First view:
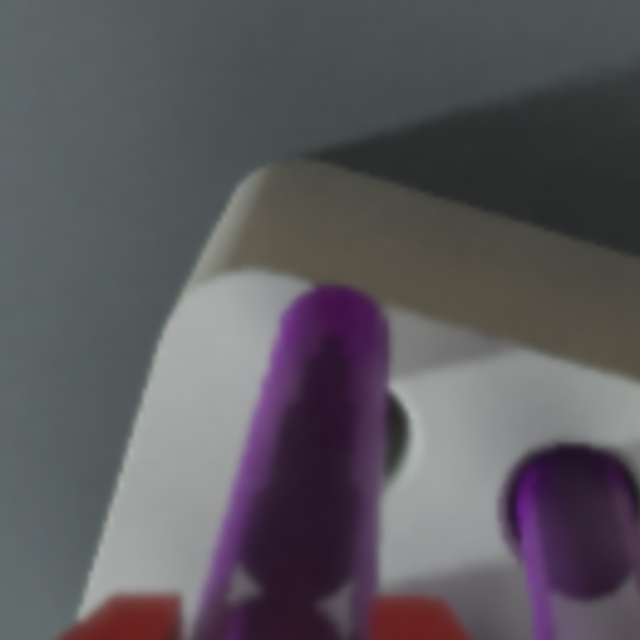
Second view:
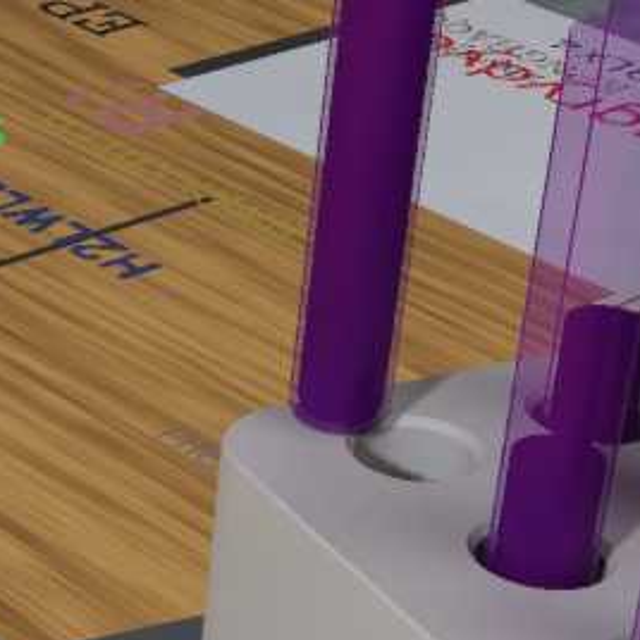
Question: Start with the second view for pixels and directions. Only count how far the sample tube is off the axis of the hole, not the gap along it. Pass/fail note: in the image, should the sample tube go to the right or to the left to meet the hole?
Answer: To the right
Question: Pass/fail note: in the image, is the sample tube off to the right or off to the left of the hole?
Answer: Off to the left
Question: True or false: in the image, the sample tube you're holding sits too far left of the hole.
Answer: True
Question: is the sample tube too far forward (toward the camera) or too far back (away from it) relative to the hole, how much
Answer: too far back, 4 mm
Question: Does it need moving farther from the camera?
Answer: No.
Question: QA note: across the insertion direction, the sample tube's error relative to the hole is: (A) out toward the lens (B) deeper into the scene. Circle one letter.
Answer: B
